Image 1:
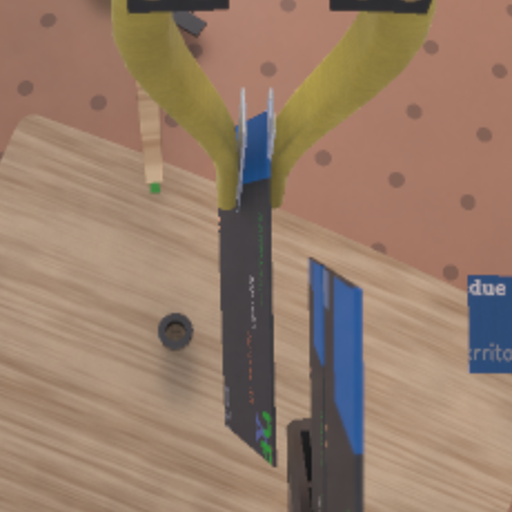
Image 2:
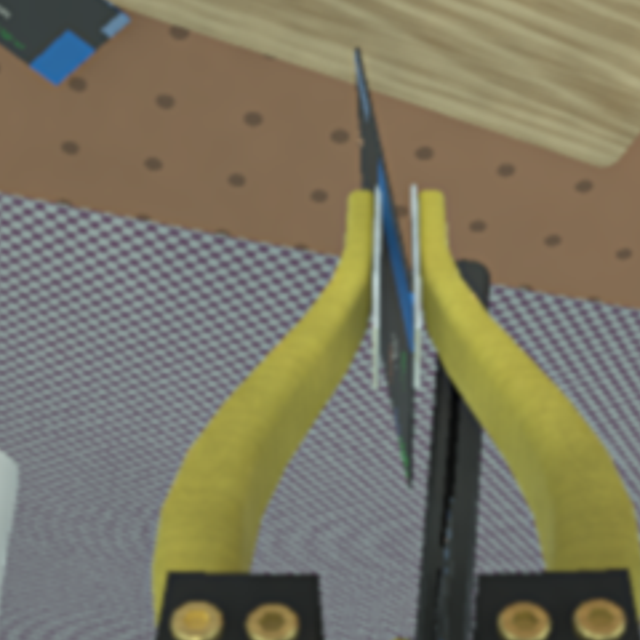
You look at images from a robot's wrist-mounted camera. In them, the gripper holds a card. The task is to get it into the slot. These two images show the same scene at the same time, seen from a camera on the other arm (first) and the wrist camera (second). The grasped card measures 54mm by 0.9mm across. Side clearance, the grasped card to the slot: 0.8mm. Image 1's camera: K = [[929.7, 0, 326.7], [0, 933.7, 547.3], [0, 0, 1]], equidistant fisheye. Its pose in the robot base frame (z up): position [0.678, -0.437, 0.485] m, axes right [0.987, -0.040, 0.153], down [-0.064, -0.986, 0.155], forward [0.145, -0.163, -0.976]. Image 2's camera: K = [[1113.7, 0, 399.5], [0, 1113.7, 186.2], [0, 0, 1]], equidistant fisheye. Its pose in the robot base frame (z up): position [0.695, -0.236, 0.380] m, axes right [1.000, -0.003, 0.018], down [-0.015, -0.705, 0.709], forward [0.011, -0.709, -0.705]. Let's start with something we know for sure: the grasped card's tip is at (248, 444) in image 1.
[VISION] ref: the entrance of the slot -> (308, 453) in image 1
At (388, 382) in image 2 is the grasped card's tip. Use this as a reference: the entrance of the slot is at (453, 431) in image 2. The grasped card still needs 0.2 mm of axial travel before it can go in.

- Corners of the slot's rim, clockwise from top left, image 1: (300, 430), (308, 430), (318, 481), (307, 481)

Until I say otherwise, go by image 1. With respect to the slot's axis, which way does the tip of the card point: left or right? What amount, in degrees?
0°

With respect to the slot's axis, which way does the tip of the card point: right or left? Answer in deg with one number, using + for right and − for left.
0

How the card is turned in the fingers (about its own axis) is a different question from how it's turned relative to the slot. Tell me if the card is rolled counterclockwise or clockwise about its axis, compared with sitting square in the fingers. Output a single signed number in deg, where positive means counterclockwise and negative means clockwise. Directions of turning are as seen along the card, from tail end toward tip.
10
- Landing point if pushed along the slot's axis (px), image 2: (388, 382)
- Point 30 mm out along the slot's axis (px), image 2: (459, 376)
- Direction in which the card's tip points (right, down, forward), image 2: [0.00, 0.57, 0.82]
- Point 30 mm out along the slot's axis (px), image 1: (306, 338)
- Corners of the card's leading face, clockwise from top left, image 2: (367, 288), (370, 287), (411, 483), (407, 484)

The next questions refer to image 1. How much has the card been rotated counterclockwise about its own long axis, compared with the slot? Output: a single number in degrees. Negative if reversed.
15
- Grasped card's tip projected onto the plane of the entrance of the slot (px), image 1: (248, 445)
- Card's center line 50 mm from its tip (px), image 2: (385, 274)
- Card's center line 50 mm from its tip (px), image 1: (242, 259)

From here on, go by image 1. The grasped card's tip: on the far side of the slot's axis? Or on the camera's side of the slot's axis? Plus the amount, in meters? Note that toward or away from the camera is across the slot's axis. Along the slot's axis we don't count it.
Far side, 0.0111 m

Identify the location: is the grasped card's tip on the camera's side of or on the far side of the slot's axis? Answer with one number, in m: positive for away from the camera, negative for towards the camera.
0.0111

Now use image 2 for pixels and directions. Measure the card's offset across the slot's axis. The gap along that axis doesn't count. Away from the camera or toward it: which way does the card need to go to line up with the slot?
toward

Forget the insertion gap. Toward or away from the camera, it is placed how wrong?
Too far away from the camera
